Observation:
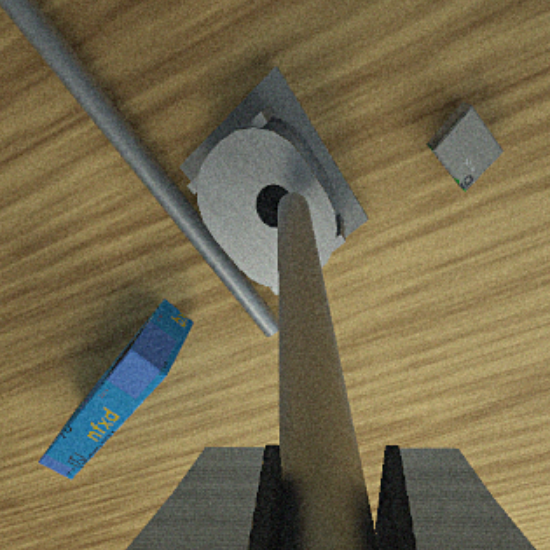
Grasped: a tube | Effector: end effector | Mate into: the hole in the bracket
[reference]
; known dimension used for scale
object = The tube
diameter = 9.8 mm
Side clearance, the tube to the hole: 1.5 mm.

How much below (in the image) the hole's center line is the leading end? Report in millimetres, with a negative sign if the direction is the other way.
-1.6
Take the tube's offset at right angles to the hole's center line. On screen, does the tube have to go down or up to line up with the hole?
Down
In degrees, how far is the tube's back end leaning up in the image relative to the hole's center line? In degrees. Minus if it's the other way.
-0.1
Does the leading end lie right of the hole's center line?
Yes
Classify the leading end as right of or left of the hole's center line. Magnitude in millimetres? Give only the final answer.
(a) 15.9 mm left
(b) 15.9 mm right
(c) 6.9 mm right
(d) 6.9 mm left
c
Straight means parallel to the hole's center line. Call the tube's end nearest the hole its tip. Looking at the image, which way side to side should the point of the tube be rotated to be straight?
Right
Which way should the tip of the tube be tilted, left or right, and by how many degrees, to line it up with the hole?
Right, 5.1 degrees
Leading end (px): [293, 210]
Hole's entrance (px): [275, 206]
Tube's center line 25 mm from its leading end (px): [296, 234]
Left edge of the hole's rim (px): [255, 206]
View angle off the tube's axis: 13.2 degrees
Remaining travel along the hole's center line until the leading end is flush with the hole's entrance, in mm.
Unclear from nearly end-on: roughly 3 to 21 mm. A look from the side would help.
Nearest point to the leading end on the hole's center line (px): [271, 216]
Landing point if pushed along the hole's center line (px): [295, 201]
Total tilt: 5.1 degrees
